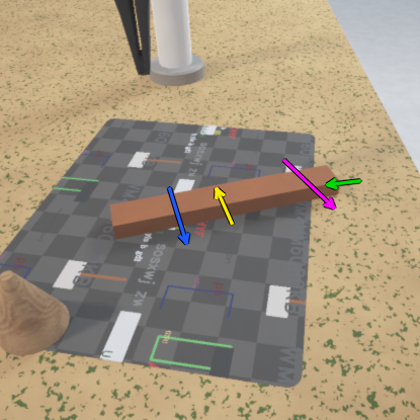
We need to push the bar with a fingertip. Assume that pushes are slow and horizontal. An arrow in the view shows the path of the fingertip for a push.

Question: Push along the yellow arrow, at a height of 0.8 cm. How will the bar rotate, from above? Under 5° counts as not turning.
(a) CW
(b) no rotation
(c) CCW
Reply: a
